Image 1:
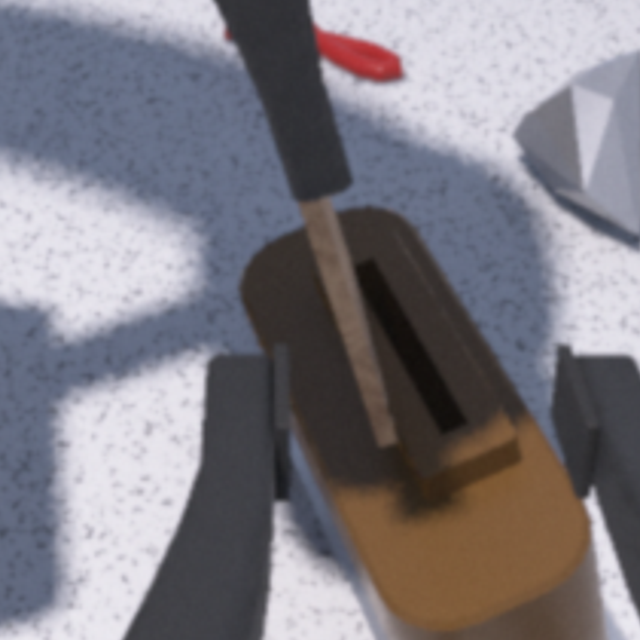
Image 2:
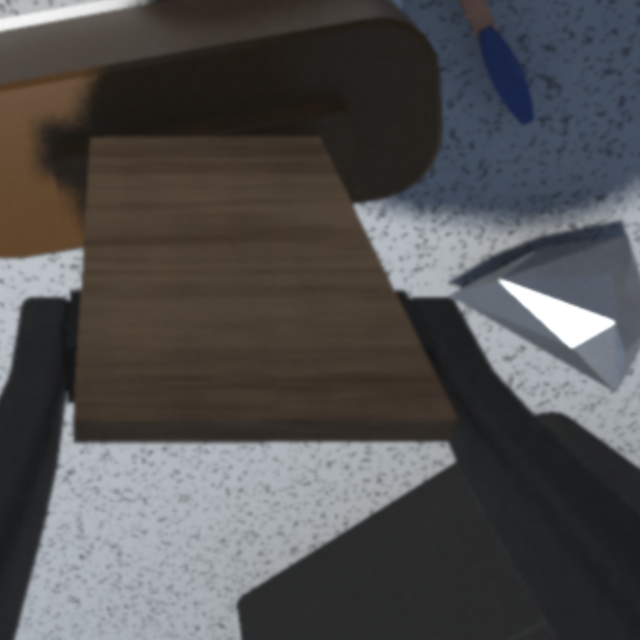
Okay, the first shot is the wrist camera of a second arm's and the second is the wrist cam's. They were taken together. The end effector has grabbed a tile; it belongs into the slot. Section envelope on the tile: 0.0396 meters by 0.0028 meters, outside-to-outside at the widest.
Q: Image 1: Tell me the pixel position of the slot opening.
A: (405,341)
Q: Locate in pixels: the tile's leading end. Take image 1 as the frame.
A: (365,352)
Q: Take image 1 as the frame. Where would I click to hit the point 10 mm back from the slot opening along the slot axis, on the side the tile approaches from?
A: (393,300)
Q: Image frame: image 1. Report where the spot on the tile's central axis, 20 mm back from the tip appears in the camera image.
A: (337,266)
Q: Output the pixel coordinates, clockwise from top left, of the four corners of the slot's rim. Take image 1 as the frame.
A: (348,267), (373,257), (469,423), (441,436)
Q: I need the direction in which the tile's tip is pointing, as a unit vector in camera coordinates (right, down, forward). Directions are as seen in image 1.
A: [0.26, 0.65, 0.71]
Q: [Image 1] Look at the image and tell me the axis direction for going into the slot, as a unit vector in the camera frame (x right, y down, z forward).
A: [0.25, 0.65, 0.72]
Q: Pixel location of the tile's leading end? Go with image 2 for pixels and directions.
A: (204,144)
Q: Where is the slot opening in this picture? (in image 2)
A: (206,178)
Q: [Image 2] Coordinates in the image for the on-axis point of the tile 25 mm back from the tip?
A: (216,201)
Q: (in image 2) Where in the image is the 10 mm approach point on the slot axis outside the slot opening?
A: (210,201)
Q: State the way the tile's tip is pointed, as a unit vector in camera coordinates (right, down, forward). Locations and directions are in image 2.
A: [-0.01, -0.47, 0.88]
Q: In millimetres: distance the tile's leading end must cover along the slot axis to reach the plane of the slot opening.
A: 1 mm
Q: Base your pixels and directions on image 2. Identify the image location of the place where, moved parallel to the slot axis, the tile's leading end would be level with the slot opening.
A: (204,142)
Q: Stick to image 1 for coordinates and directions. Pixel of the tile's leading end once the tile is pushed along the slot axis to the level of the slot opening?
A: (366,355)
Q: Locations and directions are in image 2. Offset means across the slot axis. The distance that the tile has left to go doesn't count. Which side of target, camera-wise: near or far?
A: Near.
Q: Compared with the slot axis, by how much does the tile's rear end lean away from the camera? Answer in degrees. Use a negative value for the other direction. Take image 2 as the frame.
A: -0.1
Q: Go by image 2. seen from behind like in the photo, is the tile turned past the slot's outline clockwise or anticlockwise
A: clockwise
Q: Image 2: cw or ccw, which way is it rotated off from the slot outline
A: cw
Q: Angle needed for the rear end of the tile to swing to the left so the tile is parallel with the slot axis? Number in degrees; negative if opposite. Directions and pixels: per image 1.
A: -0.2
